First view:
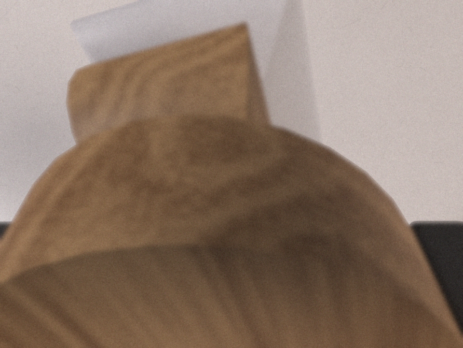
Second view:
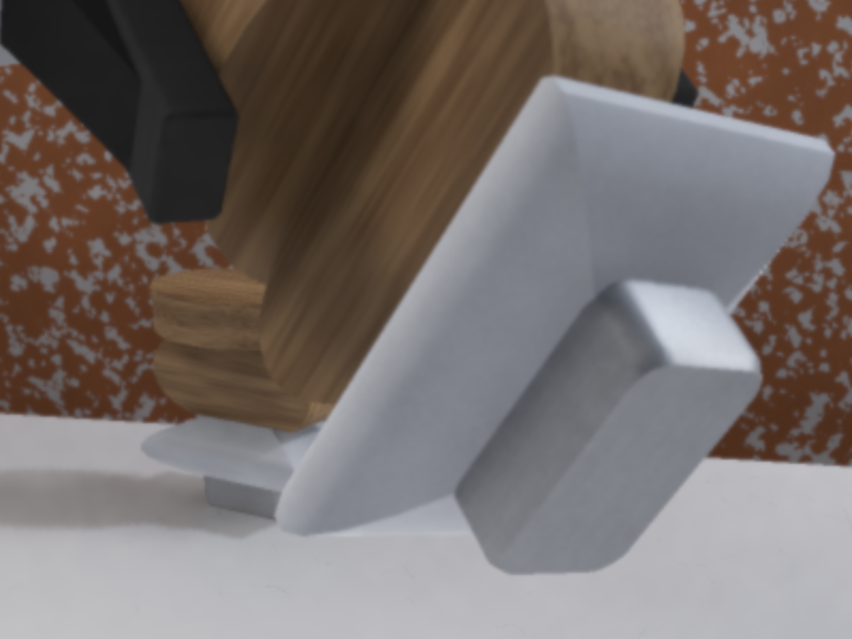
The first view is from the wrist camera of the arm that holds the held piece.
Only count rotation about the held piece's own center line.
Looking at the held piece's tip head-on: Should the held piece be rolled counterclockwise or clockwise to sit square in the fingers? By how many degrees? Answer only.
Counterclockwise, 15.3°

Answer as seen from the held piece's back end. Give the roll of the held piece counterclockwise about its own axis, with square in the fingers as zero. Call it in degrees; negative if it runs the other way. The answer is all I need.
15.3

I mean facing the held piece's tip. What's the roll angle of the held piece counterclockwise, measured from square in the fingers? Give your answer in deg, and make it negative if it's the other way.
-15.3
